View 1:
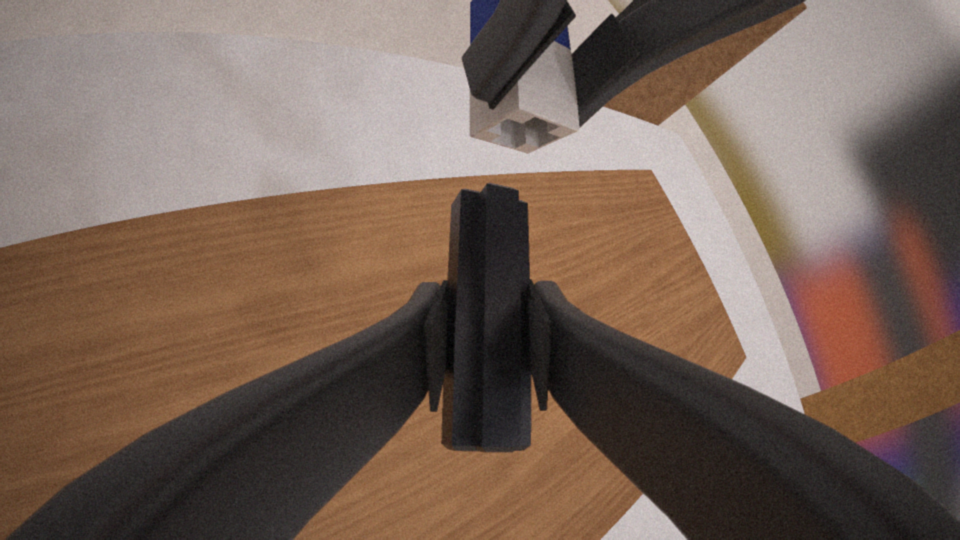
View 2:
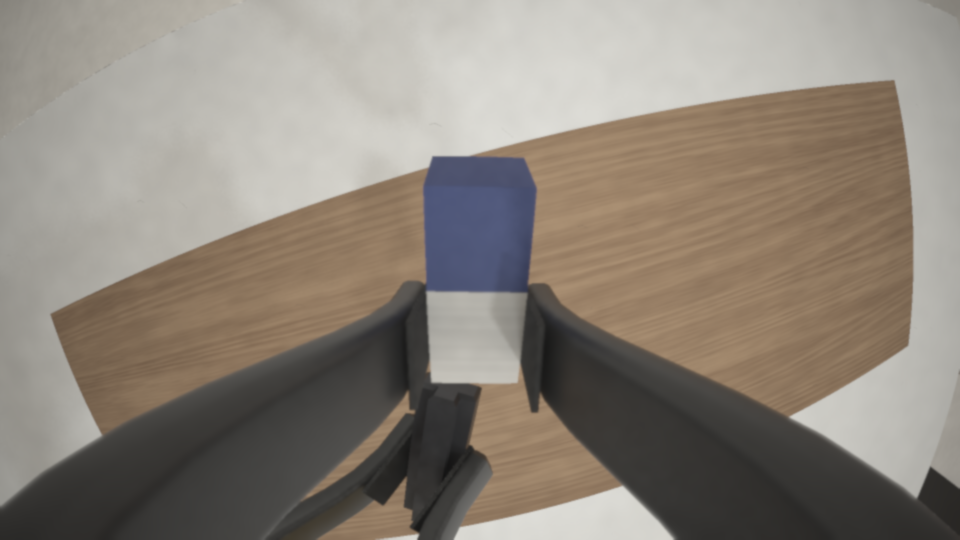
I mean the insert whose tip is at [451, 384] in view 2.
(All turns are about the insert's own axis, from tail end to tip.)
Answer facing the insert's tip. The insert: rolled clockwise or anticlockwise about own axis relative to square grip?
Anticlockwise
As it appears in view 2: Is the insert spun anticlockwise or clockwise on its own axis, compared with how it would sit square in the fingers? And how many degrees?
21° anticlockwise
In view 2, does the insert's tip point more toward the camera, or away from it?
Toward
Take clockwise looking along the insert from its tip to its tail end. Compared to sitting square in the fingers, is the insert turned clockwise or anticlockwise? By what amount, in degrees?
21° anticlockwise
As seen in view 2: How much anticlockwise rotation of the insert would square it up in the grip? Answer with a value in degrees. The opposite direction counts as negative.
-21
